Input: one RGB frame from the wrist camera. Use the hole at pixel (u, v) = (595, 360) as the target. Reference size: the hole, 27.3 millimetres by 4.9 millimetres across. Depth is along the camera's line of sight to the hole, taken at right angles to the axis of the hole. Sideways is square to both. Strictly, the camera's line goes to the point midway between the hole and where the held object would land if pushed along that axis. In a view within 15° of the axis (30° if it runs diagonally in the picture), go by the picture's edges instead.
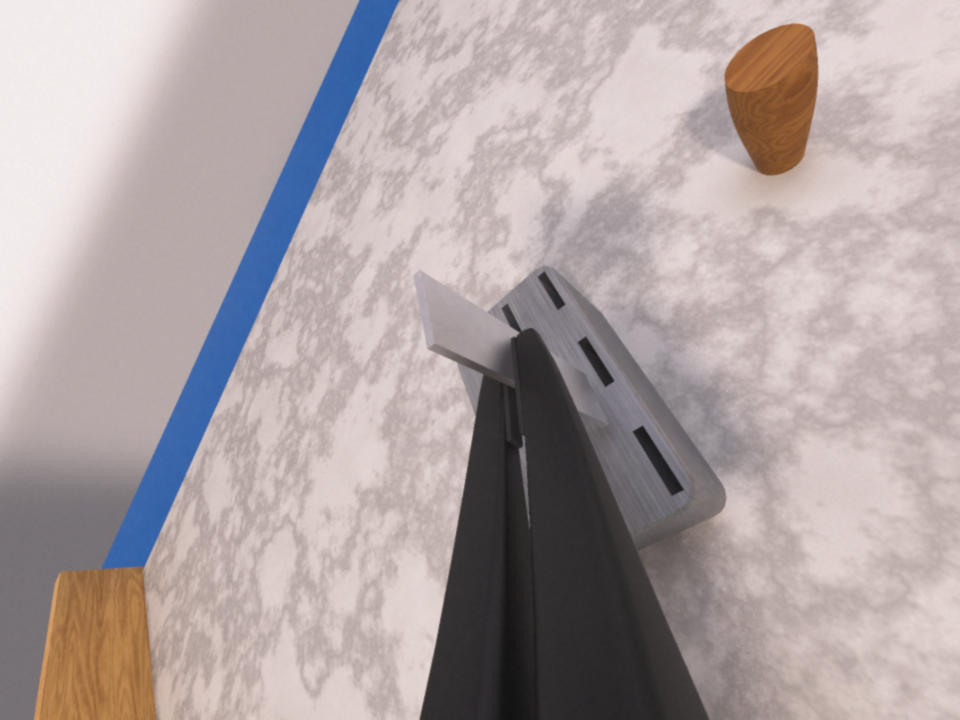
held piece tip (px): (594, 400)
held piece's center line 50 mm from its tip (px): (529, 364)
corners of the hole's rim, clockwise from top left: (577, 342), (585, 336), (614, 381), (605, 387)
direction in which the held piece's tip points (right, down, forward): [0.64, 0.31, 0.70]
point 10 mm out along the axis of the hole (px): (585, 353)
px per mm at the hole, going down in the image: 2.2
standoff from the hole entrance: 7.1 mm
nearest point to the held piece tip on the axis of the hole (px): (588, 356)
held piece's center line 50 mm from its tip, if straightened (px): (530, 366)
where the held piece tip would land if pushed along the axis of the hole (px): (601, 403)
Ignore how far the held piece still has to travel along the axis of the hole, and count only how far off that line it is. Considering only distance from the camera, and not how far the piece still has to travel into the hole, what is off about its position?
It is too close to the camera
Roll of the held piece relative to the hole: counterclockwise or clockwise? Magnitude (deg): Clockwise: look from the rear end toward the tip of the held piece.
clockwise, 5 deg
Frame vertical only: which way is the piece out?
Toward the bottom
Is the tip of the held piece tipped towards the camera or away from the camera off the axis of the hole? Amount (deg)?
towards, 1 deg
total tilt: 1 deg
